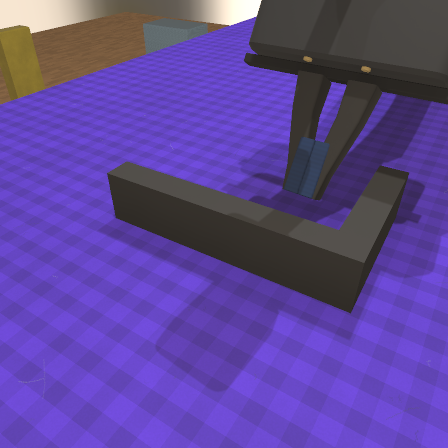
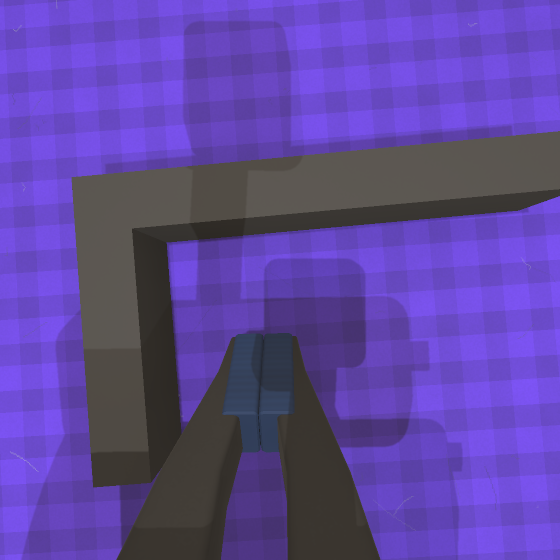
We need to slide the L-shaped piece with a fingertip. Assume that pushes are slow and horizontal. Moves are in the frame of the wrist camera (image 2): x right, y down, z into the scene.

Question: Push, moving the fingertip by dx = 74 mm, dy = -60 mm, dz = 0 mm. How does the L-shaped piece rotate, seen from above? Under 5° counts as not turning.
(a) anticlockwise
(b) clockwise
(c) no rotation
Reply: a
